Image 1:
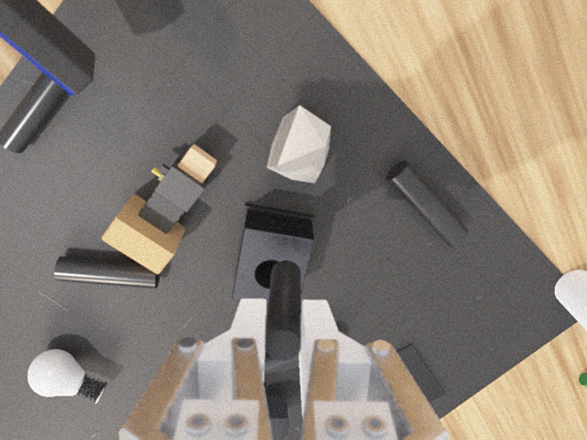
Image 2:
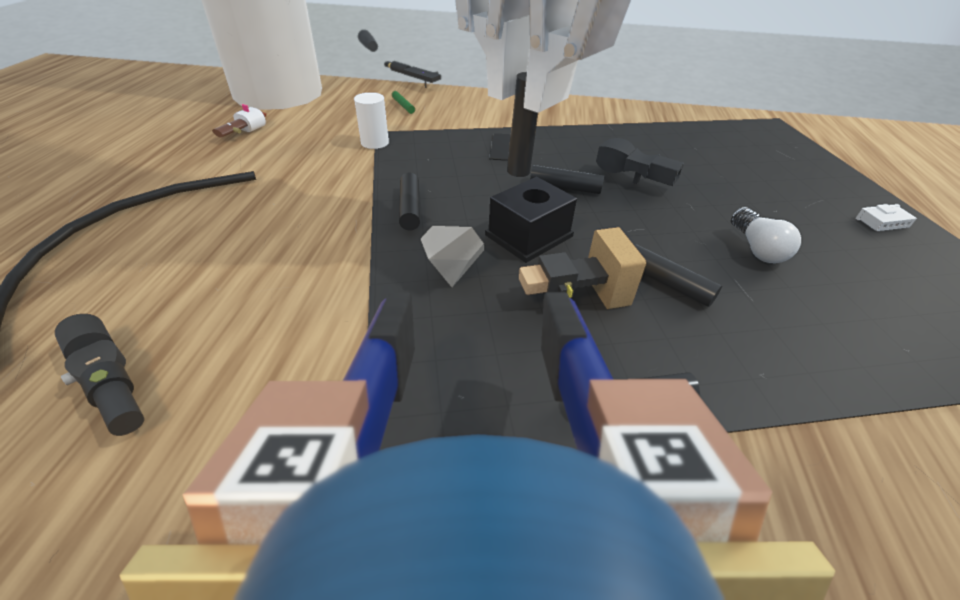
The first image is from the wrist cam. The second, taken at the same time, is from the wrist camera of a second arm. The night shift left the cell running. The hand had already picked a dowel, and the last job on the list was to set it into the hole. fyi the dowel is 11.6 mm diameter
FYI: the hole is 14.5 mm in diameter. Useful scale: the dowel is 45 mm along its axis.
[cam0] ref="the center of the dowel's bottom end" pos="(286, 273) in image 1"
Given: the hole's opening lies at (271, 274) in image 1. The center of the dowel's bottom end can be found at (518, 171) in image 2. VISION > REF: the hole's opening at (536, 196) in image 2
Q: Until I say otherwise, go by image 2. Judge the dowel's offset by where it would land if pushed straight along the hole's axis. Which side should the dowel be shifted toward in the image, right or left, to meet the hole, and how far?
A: Right, 10 mm
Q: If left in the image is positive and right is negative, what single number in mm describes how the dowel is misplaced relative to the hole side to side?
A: +10 mm
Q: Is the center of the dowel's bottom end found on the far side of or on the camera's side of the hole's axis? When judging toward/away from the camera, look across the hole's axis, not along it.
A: Camera's side
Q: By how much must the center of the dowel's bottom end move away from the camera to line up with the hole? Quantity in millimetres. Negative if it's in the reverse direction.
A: 5
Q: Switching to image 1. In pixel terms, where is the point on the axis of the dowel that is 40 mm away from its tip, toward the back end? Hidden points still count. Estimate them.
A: (283, 335)
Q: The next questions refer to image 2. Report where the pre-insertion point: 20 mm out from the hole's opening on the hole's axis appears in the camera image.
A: (540, 160)
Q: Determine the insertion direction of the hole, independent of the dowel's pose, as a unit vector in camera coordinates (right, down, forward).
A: [-0.03, 0.73, 0.68]
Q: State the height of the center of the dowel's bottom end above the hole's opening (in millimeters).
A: 16 mm
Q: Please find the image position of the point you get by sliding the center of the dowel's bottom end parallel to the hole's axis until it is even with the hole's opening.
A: (515, 199)
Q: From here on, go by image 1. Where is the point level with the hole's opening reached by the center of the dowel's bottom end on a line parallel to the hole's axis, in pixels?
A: (285, 254)
